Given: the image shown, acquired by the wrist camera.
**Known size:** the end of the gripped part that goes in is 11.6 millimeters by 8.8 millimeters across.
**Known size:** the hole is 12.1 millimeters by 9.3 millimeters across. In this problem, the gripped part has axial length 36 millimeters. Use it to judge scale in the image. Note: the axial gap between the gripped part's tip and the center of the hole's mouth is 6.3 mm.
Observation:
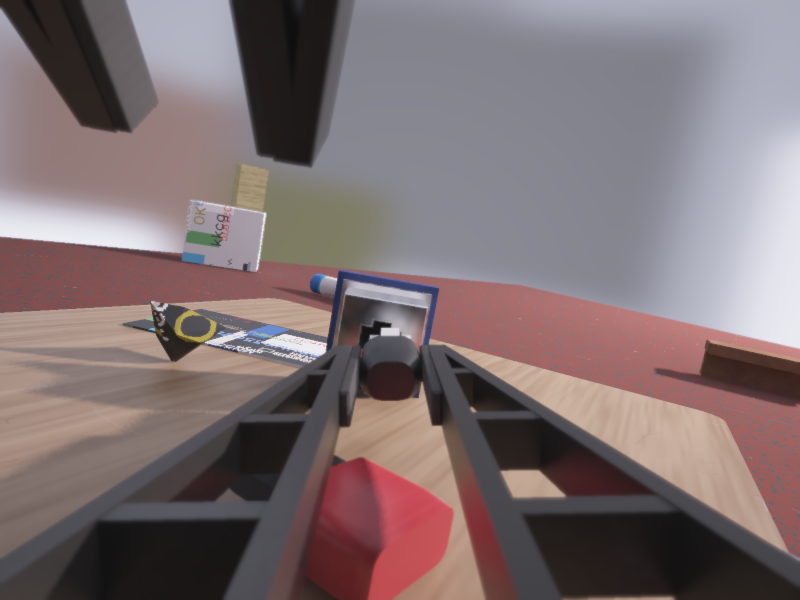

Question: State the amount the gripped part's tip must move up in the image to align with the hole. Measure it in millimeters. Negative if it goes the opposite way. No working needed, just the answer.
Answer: 0
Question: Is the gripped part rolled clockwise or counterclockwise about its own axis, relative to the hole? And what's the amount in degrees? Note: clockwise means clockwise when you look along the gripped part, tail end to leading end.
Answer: counterclockwise, 10°
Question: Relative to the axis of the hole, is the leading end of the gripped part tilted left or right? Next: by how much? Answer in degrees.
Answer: 0°
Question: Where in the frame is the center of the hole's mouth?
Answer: (379, 340)
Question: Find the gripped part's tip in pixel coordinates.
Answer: (390, 346)
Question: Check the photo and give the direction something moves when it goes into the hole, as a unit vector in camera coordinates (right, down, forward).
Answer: [-0.02, -0.13, 0.99]
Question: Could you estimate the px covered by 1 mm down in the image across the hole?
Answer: 3.2
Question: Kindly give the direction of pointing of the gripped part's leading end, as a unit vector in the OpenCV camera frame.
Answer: [-0.02, -0.13, 0.99]
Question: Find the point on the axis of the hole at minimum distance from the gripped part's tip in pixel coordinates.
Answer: (379, 344)
